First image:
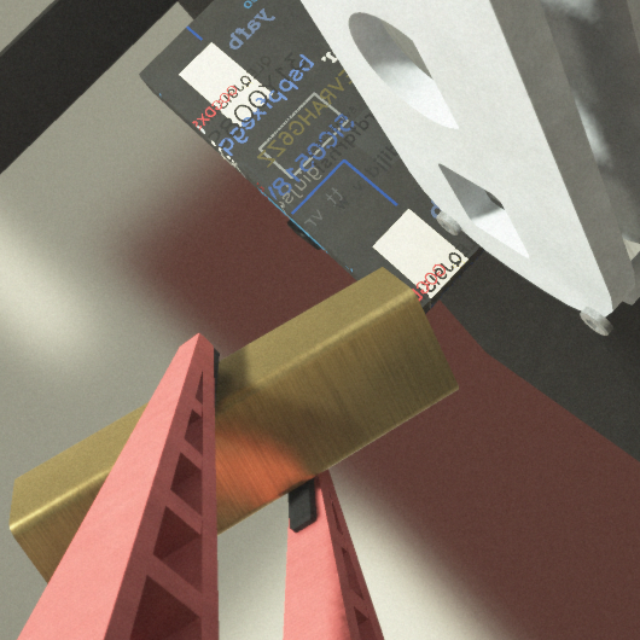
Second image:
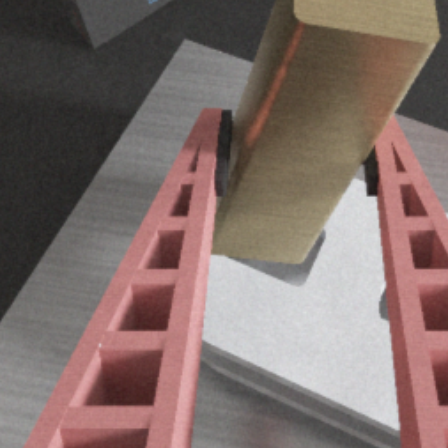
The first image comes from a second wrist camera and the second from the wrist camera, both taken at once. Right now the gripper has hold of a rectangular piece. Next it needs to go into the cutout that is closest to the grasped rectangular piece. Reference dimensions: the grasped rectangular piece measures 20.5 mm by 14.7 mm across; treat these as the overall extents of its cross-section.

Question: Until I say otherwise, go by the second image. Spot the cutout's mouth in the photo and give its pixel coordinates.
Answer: (273, 241)
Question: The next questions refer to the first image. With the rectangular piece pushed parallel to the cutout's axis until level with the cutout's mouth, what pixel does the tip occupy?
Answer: (512, 227)
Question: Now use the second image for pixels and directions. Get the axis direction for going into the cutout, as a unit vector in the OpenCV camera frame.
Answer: [0.03, 0.60, 0.80]
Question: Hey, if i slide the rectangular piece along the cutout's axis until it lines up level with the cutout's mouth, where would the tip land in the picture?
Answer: (262, 269)
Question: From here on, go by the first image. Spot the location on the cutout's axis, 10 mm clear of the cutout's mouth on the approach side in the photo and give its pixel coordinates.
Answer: (446, 251)
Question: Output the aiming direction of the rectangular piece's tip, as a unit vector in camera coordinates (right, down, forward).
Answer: [0.87, -0.48, 0.12]
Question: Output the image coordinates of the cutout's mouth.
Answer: (483, 211)
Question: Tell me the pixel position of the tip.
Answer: (419, 326)
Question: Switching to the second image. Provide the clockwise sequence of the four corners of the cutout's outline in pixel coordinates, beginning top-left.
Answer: (247, 197), (329, 230), (302, 289), (217, 253)
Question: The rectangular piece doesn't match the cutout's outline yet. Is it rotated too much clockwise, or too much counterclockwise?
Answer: It's rotated too much counterclockwise.
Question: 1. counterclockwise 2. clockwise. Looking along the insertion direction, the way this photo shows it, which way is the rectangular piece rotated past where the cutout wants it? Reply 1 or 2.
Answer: 1
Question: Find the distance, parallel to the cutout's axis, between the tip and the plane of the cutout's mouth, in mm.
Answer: 23 mm
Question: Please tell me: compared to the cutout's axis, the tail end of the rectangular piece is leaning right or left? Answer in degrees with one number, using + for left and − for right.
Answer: -17
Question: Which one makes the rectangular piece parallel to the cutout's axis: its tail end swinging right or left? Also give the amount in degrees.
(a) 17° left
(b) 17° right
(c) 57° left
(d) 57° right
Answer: a
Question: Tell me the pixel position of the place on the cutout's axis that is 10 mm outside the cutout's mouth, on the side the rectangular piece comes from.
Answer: (271, 223)
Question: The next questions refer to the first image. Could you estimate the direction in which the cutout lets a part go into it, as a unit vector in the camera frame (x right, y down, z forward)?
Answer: [0.70, -0.71, 0.09]
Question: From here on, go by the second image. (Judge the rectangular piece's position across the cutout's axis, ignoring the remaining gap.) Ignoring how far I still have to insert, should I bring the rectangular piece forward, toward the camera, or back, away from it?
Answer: I should bring it back.
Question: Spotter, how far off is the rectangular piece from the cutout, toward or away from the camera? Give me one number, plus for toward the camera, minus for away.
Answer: +6 mm
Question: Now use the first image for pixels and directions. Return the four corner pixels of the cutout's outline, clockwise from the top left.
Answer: (434, 160), (498, 197), (531, 261), (471, 222)
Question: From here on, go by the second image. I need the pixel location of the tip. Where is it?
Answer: (255, 224)
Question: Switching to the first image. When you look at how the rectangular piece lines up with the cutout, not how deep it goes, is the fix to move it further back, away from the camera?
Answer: Yes
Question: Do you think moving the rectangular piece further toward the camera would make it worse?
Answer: Yes
